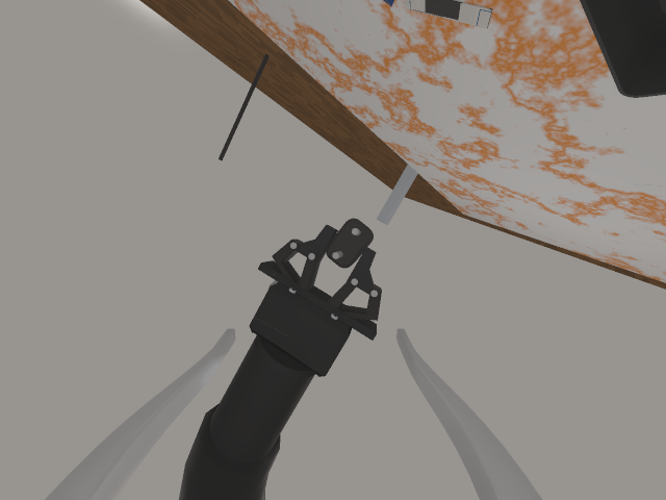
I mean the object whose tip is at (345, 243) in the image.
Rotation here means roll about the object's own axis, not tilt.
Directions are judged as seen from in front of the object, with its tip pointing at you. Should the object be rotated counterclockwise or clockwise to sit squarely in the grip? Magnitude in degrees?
counterclockwise, 9°
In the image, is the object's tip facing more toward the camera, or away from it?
toward
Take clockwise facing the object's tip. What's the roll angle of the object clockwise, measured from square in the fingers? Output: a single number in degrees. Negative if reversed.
9
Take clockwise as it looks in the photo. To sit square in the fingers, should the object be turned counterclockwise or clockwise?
counterclockwise
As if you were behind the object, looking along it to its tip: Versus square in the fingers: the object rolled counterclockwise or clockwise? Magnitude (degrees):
counterclockwise, 9°
